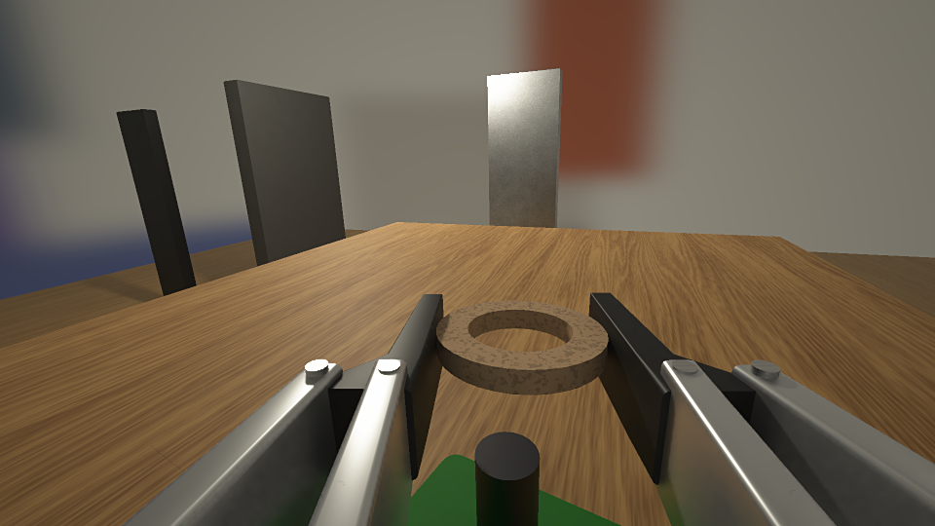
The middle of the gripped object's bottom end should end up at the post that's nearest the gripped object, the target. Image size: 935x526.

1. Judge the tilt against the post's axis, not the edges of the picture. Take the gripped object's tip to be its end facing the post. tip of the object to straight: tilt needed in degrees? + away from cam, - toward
+2°
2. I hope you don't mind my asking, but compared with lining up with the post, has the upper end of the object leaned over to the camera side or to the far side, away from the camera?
Far side
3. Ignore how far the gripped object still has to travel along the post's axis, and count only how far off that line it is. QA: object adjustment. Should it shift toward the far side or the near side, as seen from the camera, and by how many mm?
Near side, 10.1 mm
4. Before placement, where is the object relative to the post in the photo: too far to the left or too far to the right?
It's too far to the right.
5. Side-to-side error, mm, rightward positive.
3.4 mm
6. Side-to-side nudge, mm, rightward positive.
-3.4 mm
